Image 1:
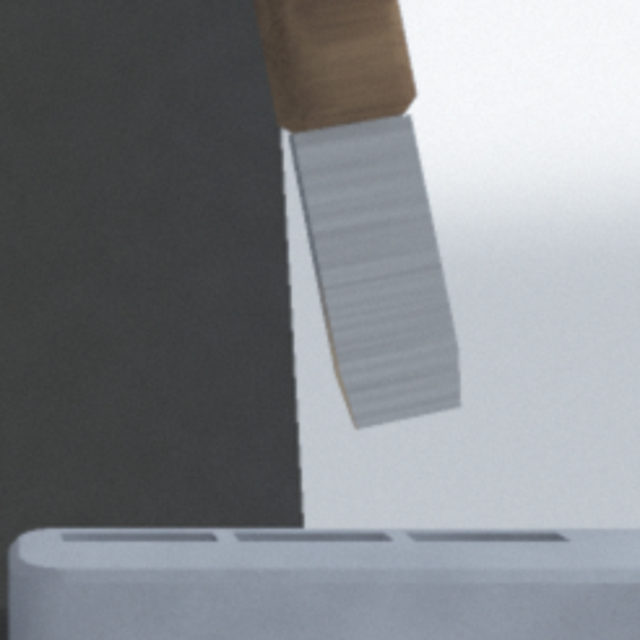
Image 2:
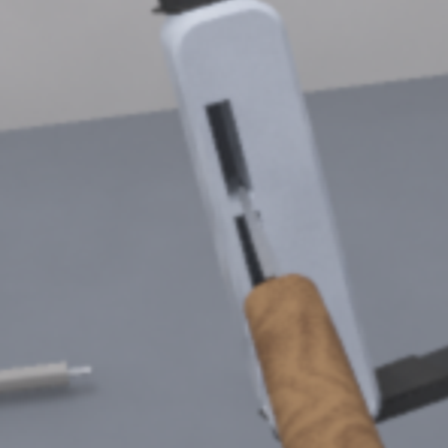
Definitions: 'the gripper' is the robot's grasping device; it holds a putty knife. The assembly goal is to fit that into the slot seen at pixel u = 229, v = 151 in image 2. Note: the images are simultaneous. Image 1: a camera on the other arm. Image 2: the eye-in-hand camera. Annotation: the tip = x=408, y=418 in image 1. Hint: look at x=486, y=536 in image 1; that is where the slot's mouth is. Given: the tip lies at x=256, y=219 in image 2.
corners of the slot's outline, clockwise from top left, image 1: x=403, y=531, x=555, y=531, x=572, y=541, x=415, y=541
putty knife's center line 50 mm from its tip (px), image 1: x=338, y=68
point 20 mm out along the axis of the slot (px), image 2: x=244, y=169
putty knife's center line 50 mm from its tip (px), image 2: x=298, y=343
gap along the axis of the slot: 16.7 mm
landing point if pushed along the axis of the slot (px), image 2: x=243, y=202
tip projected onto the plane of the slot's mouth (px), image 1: x=407, y=536

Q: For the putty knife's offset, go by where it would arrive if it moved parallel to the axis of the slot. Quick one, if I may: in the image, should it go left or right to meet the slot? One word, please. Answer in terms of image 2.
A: left

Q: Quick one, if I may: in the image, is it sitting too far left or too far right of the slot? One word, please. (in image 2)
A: right

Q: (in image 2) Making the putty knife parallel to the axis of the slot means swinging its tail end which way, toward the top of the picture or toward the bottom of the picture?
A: up

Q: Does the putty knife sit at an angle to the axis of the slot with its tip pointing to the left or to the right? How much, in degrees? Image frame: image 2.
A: right, 1°

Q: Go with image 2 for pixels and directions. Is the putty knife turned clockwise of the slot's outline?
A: No.

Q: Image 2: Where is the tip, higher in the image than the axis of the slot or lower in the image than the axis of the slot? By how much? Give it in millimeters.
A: lower, 10.7 mm

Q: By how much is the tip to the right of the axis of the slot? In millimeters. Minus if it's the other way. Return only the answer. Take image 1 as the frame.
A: -10.4

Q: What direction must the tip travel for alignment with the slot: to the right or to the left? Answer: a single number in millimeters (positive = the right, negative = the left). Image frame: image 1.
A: 10.4
